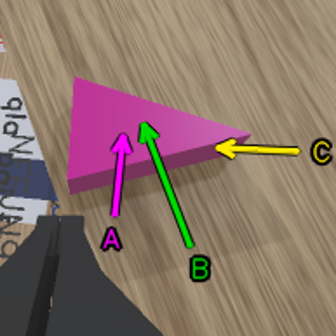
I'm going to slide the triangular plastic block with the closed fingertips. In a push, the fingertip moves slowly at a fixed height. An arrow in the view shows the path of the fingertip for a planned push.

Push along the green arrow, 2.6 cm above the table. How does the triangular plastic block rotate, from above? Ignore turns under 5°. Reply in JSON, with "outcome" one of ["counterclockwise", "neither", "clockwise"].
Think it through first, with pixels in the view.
The push goes from (190, 245) to (144, 125).
In the view, it goes mostly up.
The center of mass is at (128, 139). Projected to the push's height, it's at (129, 135).
The push's line passes right of the center of mass.
Pushing up, right of the center of mass, turns it counterclockwise.
Answer: {"outcome": "counterclockwise"}
